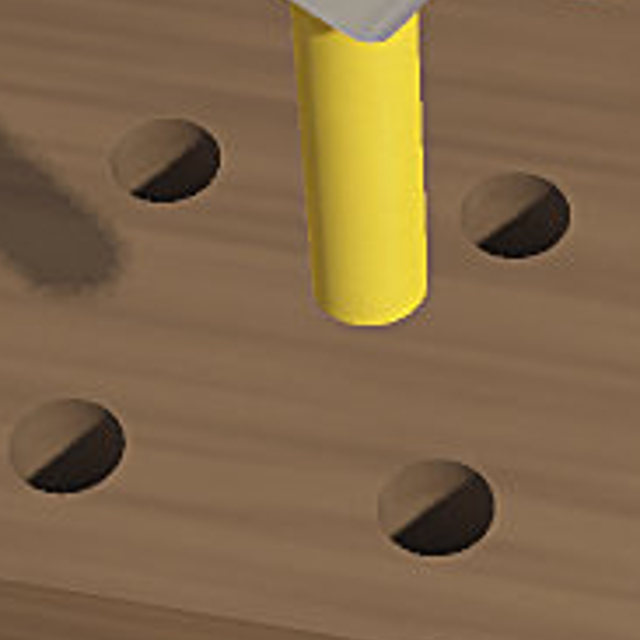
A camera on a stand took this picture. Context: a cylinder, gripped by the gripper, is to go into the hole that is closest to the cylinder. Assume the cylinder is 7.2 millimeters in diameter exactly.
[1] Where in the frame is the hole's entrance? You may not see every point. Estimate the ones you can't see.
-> (436, 507)

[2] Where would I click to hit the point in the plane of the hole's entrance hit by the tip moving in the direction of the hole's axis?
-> (388, 522)

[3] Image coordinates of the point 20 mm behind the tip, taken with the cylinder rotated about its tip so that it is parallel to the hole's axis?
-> (353, 79)

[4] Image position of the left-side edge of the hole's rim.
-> (377, 511)

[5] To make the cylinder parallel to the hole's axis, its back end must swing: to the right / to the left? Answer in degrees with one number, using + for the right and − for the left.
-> -0.8

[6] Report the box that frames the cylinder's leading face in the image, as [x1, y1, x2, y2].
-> [328, 262, 412, 324]

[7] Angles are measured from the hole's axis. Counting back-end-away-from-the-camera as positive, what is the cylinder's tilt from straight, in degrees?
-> 4.8 degrees

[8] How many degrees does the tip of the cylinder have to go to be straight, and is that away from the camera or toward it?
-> 4.8°, away from the camera

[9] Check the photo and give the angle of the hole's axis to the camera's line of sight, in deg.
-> 34.3°

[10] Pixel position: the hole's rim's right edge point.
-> (495, 503)

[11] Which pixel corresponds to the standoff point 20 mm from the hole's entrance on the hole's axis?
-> (425, 330)

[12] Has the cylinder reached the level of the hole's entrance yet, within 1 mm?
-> no

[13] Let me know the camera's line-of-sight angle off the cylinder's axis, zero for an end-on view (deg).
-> 42.7°

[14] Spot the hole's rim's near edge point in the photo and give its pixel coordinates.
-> (439, 556)

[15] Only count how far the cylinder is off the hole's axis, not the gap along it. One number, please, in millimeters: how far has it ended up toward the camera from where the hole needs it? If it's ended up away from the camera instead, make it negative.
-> +0.9 mm

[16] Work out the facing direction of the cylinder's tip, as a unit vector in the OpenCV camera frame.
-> [-0.01, 0.63, 0.78]

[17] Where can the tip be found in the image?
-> (370, 293)

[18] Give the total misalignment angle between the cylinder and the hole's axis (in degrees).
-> 4.8°
